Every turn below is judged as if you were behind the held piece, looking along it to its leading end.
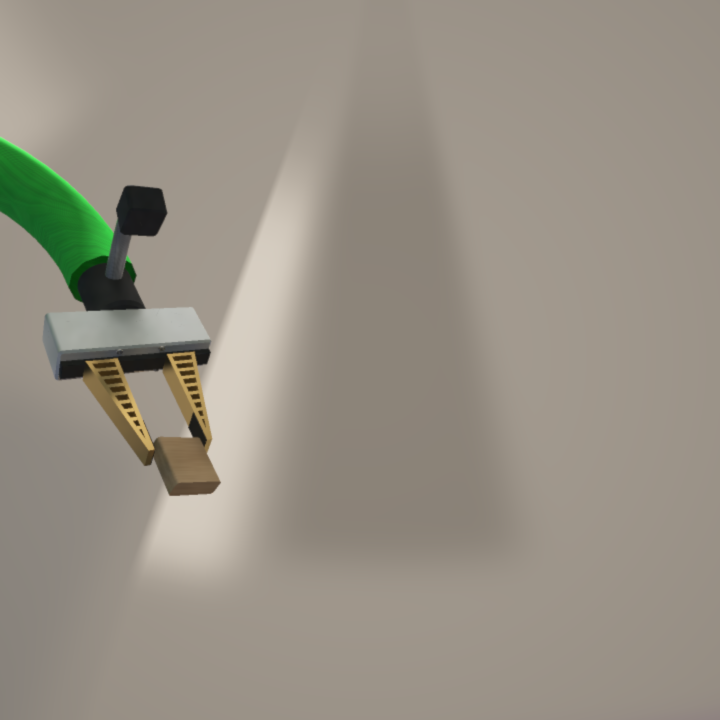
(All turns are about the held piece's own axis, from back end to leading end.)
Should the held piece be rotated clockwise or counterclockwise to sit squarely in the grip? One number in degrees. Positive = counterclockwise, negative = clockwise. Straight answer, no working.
-17

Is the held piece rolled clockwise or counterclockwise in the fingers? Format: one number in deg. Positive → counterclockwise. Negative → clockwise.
17
